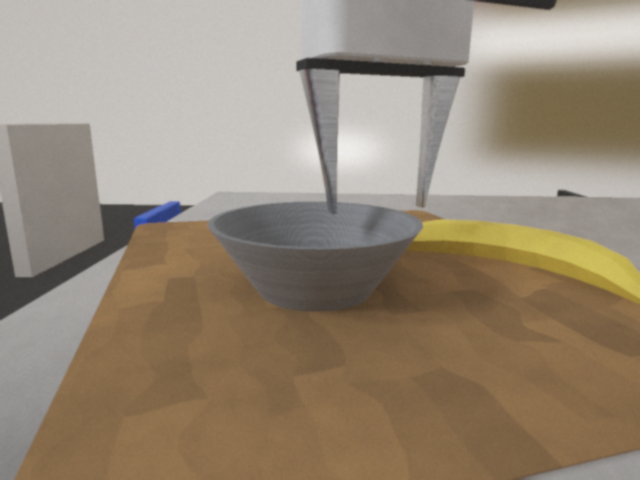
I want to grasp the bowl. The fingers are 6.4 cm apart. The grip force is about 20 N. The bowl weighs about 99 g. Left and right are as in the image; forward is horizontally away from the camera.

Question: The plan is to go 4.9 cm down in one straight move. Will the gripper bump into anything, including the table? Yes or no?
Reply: Yes
